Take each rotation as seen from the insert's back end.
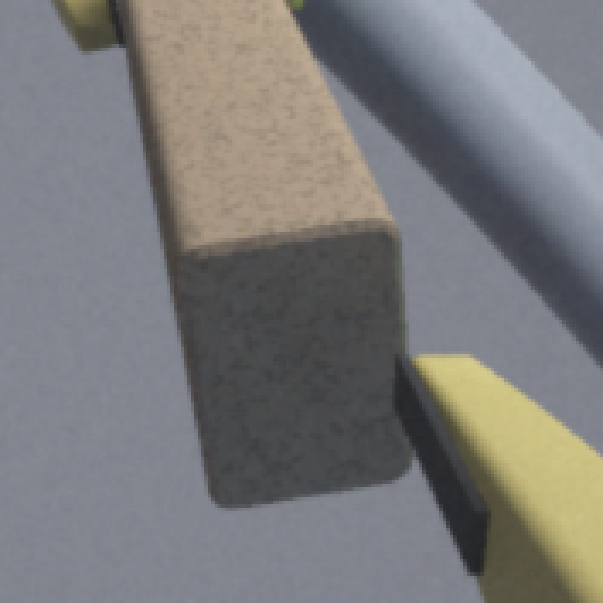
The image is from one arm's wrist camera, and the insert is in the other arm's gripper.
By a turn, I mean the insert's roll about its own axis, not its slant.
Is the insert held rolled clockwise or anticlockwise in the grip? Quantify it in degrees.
anticlockwise, 3°

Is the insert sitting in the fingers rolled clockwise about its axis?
no
